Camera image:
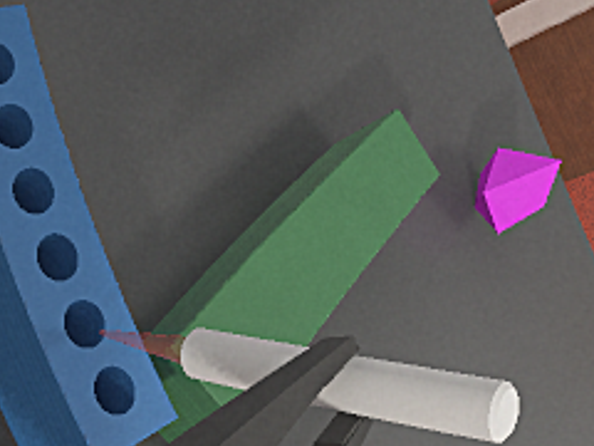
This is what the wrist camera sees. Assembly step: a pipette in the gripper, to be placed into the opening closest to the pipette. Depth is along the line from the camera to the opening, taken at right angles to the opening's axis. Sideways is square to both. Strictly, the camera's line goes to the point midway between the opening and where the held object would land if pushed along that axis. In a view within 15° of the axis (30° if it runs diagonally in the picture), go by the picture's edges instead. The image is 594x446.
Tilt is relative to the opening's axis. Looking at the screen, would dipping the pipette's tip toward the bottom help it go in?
Yes
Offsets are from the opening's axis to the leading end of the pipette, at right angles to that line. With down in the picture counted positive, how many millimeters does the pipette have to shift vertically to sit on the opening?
-3.7 mm
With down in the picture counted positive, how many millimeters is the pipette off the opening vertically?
3.7 mm
